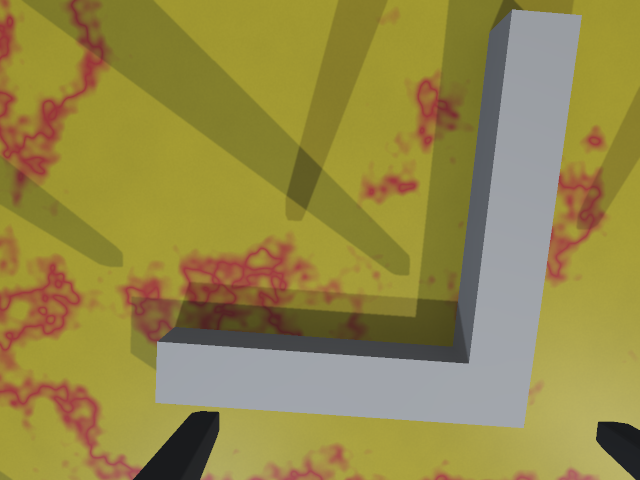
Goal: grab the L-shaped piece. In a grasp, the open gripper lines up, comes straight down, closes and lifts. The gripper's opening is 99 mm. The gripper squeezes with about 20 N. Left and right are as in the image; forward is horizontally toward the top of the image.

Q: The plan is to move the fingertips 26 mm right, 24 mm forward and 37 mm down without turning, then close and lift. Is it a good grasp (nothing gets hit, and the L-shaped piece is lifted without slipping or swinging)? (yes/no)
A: yes

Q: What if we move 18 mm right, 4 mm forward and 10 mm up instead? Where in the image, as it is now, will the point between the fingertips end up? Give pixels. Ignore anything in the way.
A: (498, 437)

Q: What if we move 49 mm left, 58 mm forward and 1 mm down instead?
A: (214, 204)

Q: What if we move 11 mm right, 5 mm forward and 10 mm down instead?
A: (438, 386)

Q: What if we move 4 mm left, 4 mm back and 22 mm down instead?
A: (378, 396)
